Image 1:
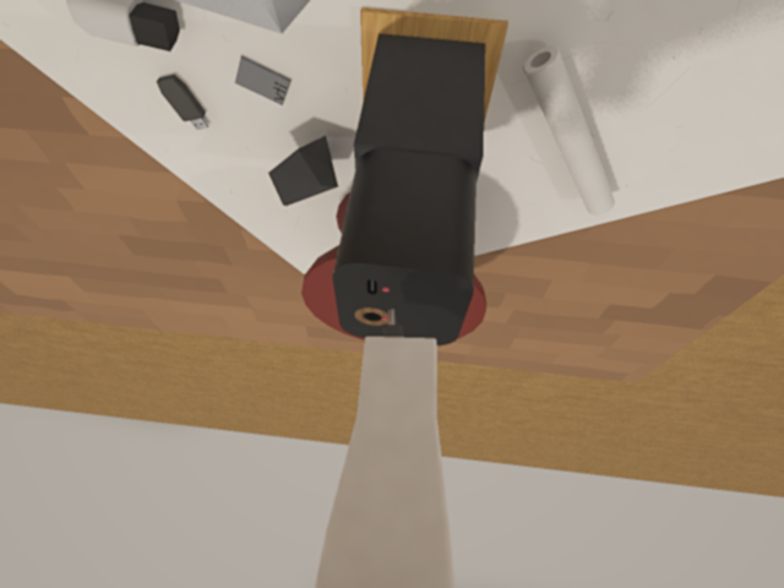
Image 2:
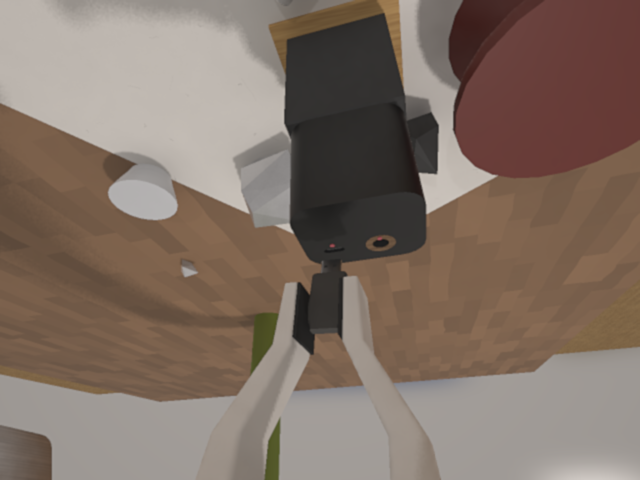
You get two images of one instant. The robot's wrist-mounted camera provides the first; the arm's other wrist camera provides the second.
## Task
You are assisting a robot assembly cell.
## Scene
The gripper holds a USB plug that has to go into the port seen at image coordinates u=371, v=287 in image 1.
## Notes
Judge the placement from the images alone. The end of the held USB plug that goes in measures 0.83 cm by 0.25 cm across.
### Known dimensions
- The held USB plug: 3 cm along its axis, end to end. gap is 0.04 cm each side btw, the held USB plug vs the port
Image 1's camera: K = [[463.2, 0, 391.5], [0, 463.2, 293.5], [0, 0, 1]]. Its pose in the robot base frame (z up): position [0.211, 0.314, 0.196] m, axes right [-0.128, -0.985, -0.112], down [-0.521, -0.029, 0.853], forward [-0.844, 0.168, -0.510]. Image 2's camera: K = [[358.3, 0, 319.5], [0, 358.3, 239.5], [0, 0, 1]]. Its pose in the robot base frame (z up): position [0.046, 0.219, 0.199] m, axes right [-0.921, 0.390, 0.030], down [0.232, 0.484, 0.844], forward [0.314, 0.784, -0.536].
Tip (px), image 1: (392, 316)
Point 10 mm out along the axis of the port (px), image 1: (367, 315)
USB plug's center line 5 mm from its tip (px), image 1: (393, 330)
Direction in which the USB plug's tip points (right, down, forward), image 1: [-0.05, -0.81, 0.59]
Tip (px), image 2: (331, 261)
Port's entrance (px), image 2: (334, 250)
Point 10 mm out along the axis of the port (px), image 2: (335, 270)
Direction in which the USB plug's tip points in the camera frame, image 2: [0.10, -0.76, 0.64]
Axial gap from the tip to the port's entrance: 9.4 mm
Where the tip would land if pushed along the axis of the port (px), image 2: (330, 241)
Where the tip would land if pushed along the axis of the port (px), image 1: (395, 290)

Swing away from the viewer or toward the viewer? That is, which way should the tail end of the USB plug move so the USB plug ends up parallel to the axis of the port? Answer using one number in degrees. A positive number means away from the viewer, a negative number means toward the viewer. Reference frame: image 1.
6

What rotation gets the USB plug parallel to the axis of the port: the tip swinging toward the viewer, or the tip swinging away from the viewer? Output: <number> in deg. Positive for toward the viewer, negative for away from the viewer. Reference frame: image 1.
6

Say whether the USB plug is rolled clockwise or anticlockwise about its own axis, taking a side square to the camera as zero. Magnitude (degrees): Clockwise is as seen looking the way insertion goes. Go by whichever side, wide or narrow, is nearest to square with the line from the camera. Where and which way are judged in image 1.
0 degrees

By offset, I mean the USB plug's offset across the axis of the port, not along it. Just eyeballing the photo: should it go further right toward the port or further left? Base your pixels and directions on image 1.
It should go further left.

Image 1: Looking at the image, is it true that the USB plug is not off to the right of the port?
No

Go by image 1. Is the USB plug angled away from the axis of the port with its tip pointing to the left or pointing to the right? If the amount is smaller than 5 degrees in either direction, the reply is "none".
Left

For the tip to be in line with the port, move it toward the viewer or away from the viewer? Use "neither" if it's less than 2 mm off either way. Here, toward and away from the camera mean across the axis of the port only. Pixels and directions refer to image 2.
Away

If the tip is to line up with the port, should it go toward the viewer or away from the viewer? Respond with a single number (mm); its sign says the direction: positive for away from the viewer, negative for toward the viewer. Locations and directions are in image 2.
7.4
